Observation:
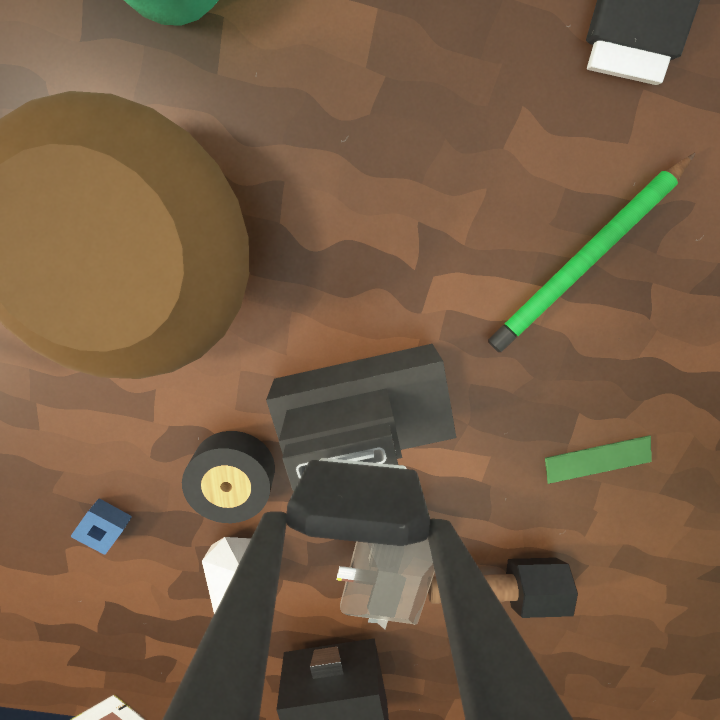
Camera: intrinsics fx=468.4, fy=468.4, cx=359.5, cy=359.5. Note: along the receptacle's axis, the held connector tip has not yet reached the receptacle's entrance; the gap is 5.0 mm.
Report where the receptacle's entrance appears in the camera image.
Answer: x=341, y=463
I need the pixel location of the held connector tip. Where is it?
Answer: x=362, y=467
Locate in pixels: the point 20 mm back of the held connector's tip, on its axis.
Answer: x=360, y=487
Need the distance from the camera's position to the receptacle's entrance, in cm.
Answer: 16.9 cm
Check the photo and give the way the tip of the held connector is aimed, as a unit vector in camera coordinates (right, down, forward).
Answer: [0.03, -0.07, 1.00]
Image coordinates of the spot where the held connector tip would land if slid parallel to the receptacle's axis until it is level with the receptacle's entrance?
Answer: x=362, y=459
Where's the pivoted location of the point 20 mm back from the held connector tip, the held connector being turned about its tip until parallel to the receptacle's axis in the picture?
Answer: x=365, y=503
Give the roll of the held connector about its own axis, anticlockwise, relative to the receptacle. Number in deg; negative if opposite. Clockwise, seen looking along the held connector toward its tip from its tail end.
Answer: -18
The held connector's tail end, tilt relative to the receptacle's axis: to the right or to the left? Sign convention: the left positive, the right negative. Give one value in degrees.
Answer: 4
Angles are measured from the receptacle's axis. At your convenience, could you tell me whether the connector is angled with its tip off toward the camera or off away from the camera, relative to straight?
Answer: Away
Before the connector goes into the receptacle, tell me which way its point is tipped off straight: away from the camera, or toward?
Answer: Away
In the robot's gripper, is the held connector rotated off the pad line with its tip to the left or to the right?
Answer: Right
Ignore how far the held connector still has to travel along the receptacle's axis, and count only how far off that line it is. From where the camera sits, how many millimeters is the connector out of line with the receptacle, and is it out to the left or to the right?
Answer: 7 mm, to the right
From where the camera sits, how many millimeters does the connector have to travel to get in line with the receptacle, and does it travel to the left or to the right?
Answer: 7 mm, to the left
